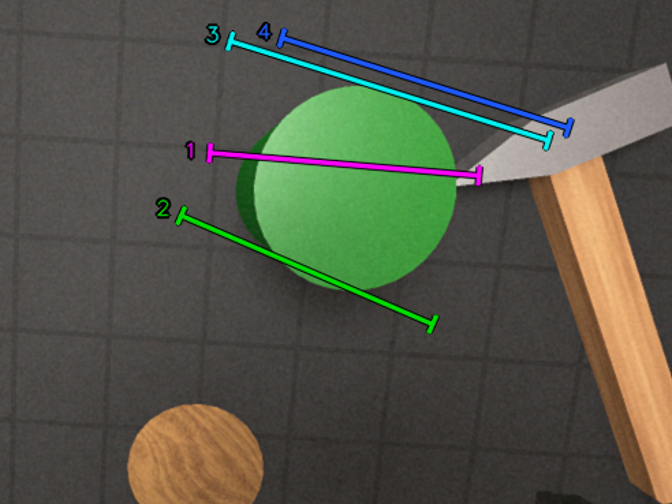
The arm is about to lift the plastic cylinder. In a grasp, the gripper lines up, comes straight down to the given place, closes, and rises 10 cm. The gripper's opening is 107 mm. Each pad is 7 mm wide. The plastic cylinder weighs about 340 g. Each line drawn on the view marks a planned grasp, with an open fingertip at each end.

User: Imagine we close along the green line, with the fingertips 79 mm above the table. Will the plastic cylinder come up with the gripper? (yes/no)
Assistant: no
